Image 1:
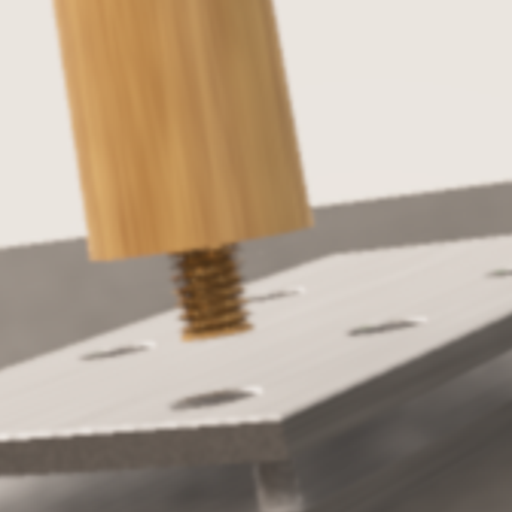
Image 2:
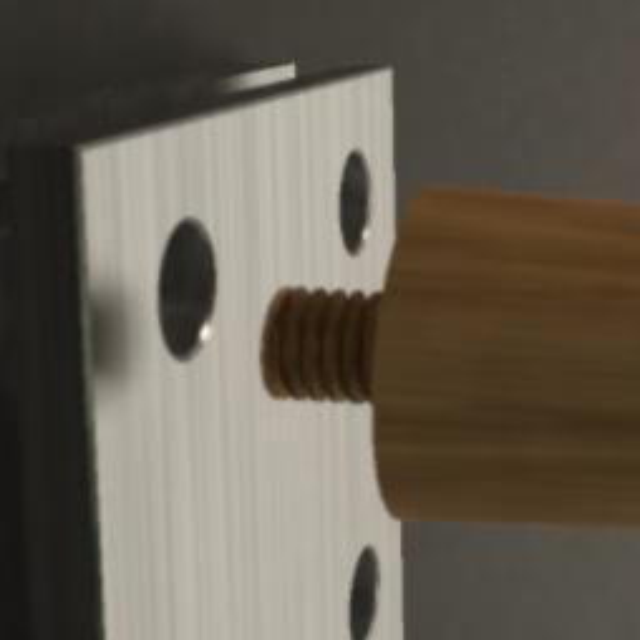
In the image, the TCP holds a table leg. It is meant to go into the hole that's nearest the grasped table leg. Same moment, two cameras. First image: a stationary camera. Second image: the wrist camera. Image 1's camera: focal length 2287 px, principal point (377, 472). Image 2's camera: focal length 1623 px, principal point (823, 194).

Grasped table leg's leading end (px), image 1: (217, 335)
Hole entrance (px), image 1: (213, 398)
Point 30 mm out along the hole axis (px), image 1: (170, 160)
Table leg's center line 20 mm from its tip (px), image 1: (191, 178)
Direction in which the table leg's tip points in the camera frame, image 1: [0.15, 0.98, 0.15]
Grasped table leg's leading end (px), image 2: (278, 342)
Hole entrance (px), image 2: (188, 289)
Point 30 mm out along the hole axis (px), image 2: (545, 298)
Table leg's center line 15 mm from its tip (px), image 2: (455, 353)
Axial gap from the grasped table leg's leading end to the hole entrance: 7 mm
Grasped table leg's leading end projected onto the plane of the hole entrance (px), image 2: (193, 339)
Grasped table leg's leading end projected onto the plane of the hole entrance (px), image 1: (227, 391)

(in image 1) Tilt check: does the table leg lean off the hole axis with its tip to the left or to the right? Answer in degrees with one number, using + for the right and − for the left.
-1

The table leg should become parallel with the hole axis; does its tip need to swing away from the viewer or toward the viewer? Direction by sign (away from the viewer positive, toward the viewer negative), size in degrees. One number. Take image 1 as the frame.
2

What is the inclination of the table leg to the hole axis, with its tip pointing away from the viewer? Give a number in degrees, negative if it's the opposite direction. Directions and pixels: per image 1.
-2

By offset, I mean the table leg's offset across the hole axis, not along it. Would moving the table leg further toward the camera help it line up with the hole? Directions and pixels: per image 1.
Yes

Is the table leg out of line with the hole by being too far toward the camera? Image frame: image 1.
No

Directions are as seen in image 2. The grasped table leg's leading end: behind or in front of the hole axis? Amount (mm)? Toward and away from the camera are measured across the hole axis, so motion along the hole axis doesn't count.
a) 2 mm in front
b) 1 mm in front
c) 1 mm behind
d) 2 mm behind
d

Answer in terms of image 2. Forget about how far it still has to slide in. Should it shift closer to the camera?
Yes
